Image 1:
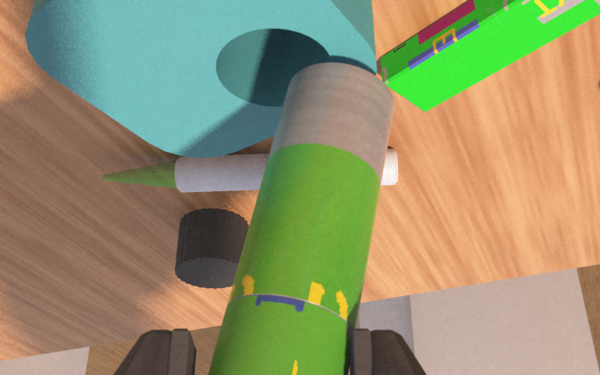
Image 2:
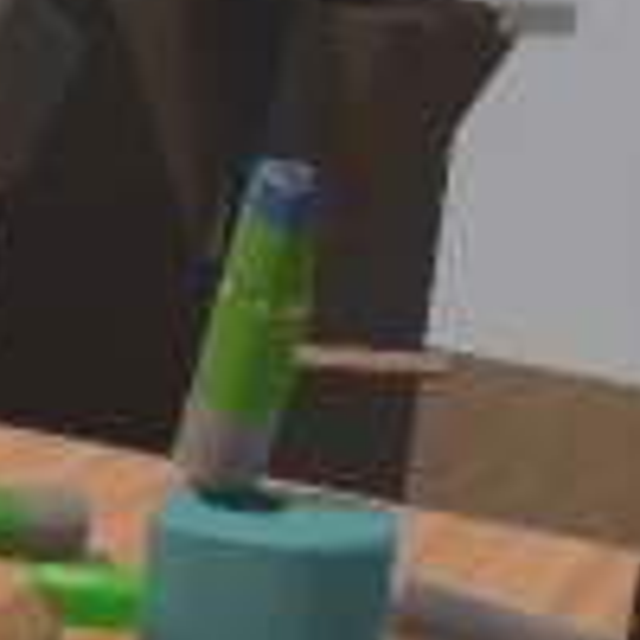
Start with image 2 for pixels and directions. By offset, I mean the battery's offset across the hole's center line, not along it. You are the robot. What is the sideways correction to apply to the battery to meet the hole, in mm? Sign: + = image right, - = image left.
+6.0 mm

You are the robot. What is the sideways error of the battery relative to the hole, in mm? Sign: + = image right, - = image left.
-6.0 mm

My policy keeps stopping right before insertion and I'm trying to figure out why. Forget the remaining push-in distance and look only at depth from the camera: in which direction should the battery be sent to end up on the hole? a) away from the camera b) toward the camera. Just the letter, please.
b

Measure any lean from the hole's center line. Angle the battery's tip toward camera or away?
toward

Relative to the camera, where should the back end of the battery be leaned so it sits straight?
Away from the camera

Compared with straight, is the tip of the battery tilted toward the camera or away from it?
The tip is tilted 8° away from the camera.

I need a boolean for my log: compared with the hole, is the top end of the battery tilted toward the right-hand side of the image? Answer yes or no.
yes

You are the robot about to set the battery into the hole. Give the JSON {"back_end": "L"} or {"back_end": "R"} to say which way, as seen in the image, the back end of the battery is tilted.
{"back_end": "R"}

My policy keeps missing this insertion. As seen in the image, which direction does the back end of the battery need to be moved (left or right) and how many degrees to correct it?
Left, 8 degrees
